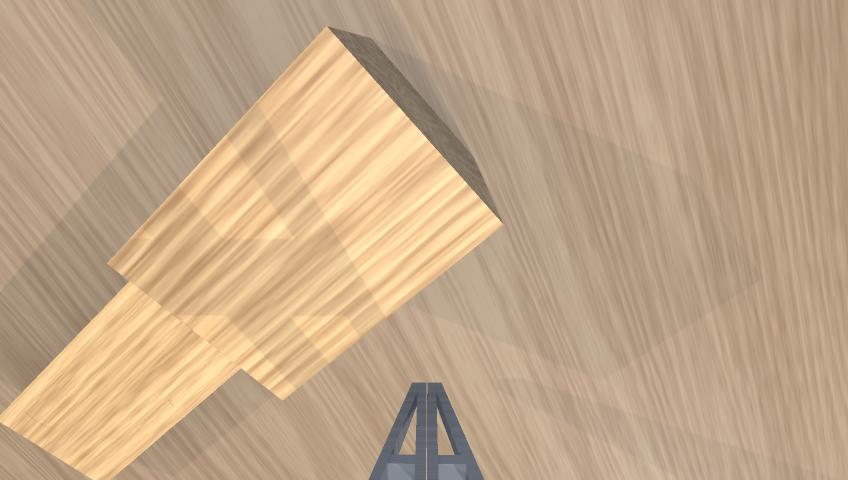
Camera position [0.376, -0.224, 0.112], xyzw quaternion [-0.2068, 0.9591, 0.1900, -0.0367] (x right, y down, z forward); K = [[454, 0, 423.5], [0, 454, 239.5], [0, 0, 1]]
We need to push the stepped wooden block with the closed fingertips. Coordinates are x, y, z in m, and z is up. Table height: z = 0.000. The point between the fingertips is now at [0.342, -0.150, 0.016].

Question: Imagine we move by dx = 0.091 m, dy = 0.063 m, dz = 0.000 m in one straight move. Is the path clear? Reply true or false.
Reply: true

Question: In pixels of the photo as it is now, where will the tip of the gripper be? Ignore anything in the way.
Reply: [39, 443]

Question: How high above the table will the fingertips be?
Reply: 0.016 m
